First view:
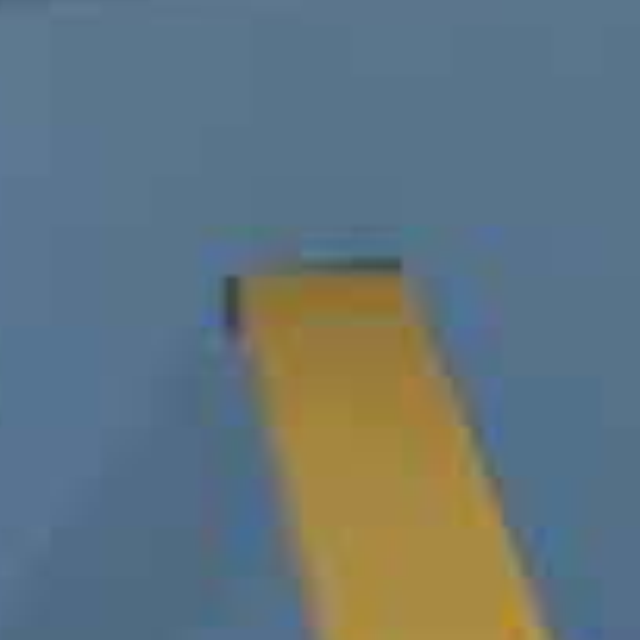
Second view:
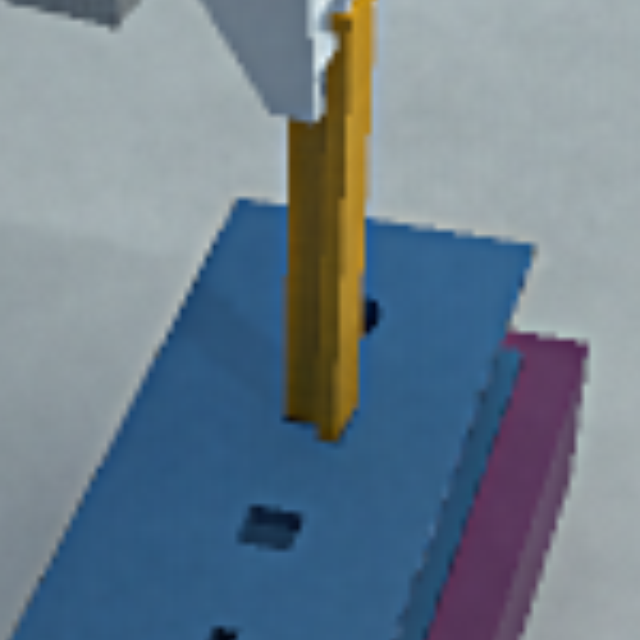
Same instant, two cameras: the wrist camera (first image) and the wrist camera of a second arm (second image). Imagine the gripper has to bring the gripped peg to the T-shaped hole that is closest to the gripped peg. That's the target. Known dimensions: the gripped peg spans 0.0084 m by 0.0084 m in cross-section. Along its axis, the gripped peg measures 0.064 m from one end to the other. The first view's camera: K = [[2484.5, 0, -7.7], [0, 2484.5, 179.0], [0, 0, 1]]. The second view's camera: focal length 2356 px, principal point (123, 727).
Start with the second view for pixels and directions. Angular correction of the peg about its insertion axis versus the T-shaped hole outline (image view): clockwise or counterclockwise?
counterclockwise
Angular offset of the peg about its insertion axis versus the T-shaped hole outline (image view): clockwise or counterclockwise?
clockwise
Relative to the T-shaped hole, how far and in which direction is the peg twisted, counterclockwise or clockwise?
It's twisted 6° clockwise.
